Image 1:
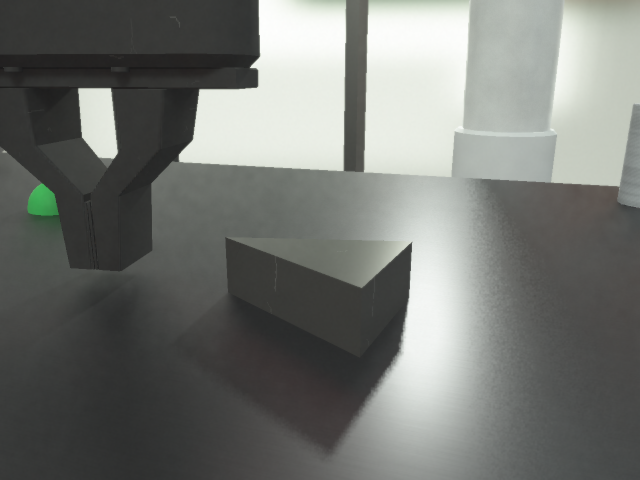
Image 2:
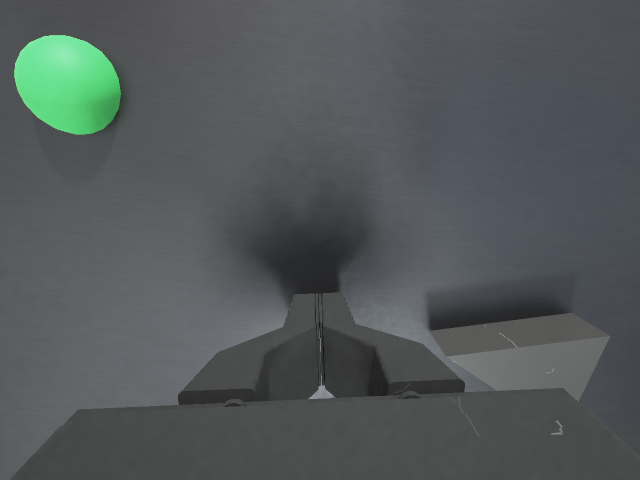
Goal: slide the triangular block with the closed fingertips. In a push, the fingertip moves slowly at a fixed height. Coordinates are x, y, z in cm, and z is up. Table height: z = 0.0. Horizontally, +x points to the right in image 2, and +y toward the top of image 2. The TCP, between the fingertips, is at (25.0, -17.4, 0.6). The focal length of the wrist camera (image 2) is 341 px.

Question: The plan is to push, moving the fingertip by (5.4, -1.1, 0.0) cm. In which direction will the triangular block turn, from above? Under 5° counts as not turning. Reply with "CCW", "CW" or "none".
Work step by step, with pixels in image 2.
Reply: The push goes from (319, 321) to (457, 346).
In image 2, it goes mostly right.
The center of mass is at (524, 362). Projected to the push's height, it's at (519, 357).
The push's line passes through the center of mass.
Pushing right, through the center of mass, slides it with almost no turn.
Answer: none
